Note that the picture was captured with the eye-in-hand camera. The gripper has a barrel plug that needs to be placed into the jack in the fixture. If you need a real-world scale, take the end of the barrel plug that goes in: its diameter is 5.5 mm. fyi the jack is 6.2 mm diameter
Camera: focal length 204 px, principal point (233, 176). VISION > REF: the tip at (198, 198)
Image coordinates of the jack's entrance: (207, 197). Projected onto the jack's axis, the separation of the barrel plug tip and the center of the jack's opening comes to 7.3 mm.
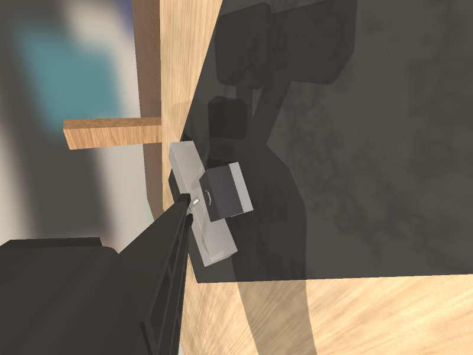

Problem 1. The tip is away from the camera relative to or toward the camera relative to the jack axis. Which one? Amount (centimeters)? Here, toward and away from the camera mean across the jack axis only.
Can't tell exactly from this view: somewhere between 0.90 cm toward and 0.40 cm away. A closer look or another angle would help.

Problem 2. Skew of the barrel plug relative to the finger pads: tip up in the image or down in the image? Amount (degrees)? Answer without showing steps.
Up, 28°

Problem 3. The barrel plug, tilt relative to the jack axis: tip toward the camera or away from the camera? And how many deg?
Unclear from this view: probably between 24° toward and 15° away. I'd look again from closer, or from another side.

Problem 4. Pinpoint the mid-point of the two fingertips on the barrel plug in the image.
(187, 207)

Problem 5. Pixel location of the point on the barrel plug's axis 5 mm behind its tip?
(194, 202)

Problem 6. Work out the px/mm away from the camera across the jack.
0.3

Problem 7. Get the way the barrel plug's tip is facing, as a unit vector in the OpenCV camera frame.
[0.77, -0.61, 0.18]

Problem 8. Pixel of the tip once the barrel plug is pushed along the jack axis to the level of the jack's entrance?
(206, 196)
